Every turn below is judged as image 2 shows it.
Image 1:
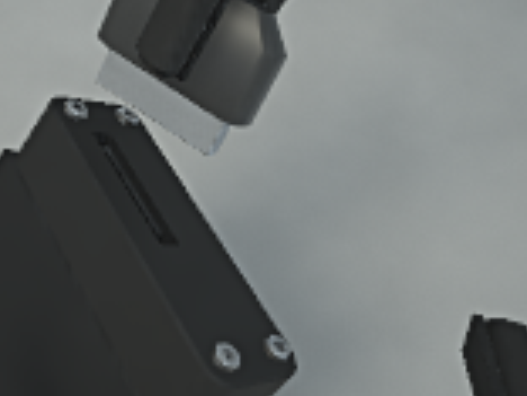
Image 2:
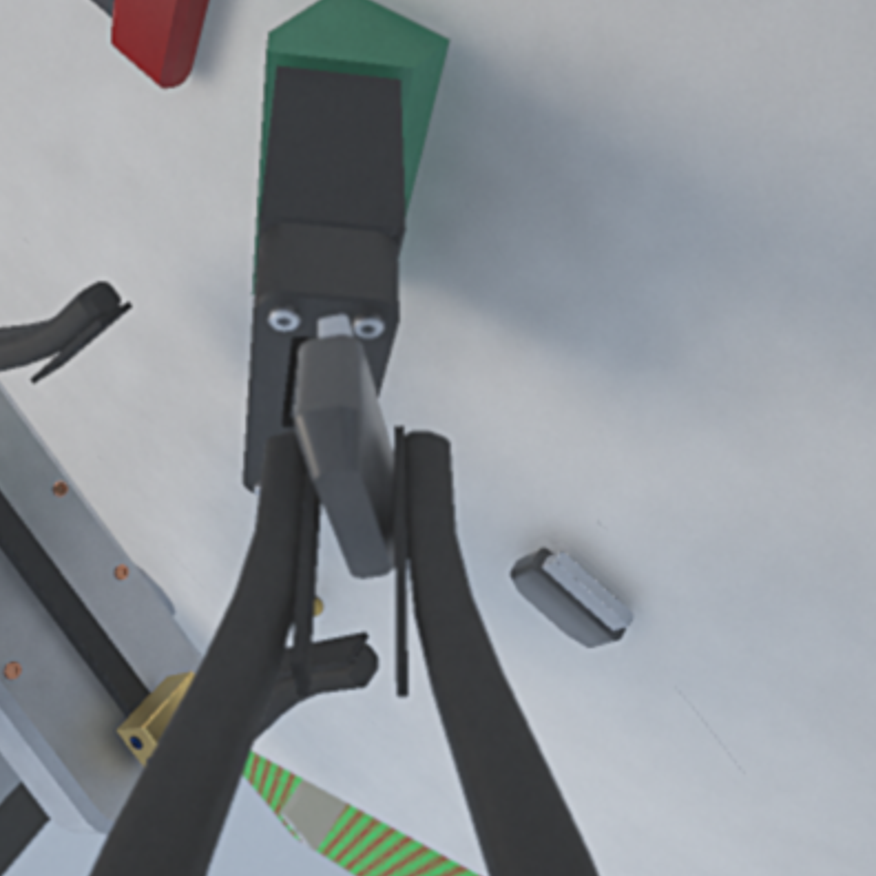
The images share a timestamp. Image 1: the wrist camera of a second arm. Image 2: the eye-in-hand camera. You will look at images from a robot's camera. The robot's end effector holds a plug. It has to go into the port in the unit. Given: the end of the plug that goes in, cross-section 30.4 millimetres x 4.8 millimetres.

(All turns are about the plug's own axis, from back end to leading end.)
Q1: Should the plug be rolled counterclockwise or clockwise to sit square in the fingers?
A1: clockwise

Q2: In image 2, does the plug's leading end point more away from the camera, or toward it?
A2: away
